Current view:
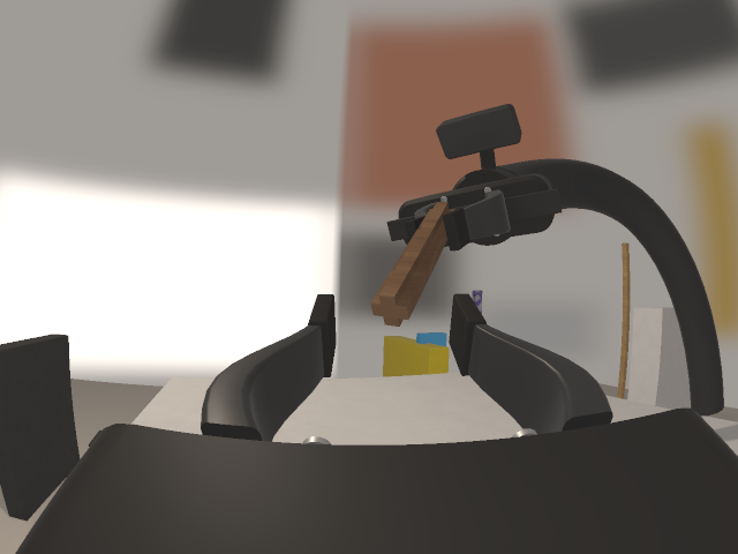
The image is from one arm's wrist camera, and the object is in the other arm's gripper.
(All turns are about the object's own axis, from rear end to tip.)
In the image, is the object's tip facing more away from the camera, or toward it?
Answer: toward
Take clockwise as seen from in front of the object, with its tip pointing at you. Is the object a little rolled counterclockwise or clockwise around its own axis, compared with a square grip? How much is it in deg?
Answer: clockwise, 14°
